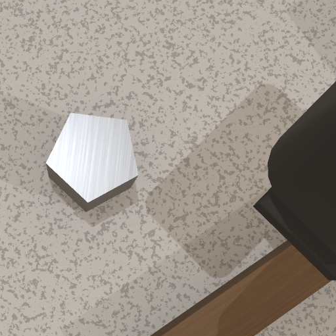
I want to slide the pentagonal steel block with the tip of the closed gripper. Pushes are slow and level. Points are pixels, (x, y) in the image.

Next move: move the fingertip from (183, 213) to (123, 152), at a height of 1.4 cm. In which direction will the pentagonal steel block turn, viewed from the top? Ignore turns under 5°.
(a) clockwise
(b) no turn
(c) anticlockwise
c
